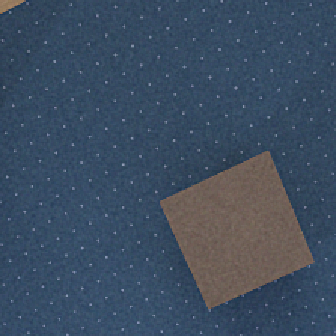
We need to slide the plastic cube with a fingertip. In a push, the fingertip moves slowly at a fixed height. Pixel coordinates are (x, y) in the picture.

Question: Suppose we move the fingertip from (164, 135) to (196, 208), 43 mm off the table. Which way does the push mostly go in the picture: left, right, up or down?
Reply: down

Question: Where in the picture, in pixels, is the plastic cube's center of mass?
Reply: (237, 233)

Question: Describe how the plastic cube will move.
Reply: It slides, and turns counterclockwise by about 25° (seen from above).
